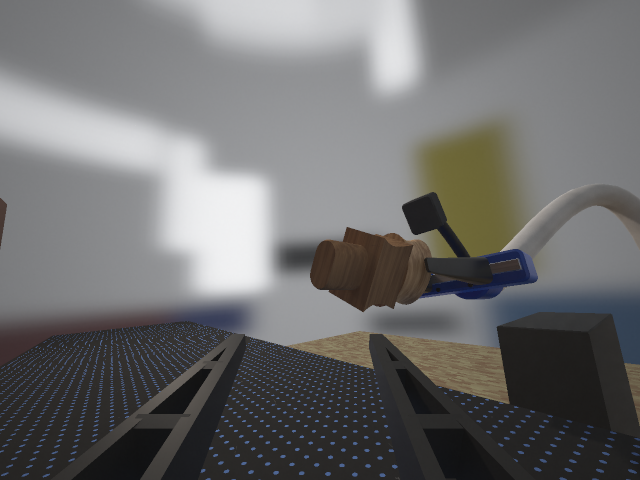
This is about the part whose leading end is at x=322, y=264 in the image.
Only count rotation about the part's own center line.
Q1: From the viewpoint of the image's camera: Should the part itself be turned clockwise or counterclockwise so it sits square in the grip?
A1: counterclockwise

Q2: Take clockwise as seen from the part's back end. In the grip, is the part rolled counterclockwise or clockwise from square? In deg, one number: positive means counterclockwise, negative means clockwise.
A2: 31
